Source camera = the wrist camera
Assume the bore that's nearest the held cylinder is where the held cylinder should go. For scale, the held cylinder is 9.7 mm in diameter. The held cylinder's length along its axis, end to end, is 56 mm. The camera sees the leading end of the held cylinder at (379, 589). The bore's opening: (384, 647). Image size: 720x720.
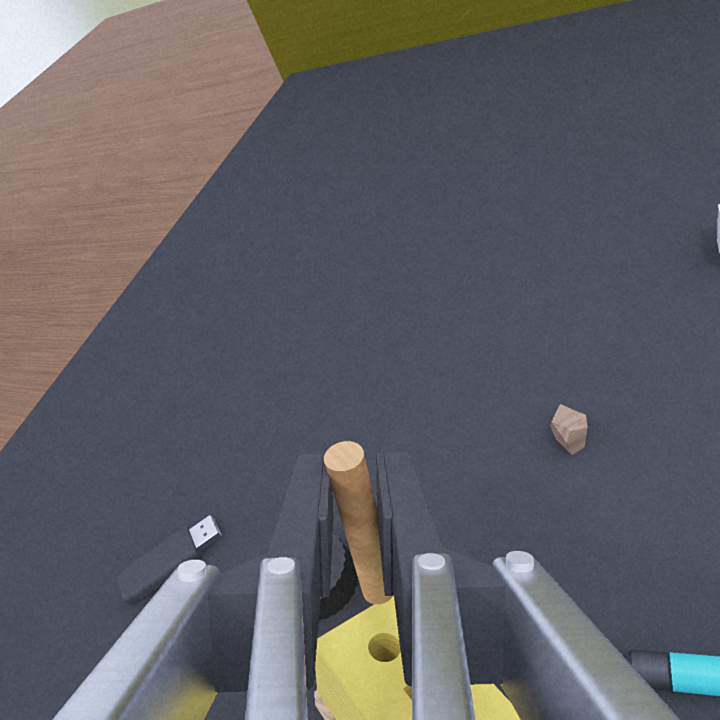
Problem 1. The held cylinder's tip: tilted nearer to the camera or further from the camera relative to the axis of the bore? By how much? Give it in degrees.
6.4 degrees further
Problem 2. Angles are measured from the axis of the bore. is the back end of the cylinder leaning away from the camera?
no
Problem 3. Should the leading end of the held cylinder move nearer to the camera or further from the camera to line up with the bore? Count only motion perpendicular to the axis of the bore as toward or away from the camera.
further
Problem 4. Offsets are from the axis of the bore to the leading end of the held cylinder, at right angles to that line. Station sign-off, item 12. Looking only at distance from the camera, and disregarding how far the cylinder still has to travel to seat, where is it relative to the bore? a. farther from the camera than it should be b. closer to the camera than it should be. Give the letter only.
b
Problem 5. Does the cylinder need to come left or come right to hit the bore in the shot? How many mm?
Right, 2 mm
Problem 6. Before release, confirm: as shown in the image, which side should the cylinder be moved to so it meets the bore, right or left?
Right
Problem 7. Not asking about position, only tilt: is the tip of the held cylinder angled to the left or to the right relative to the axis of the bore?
right
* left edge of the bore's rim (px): (368, 646)
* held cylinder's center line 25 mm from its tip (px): (365, 536)
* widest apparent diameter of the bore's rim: 33 px
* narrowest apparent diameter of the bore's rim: 29 px
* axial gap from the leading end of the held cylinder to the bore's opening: 33 mm
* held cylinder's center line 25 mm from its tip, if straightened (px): (379, 527)
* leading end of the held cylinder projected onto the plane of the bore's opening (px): (378, 658)
